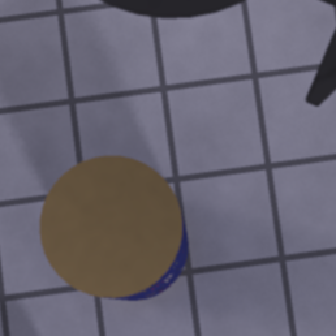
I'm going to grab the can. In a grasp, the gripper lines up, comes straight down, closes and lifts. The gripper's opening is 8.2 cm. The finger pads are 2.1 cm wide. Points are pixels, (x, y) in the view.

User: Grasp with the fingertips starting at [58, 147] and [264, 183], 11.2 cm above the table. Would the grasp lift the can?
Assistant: No
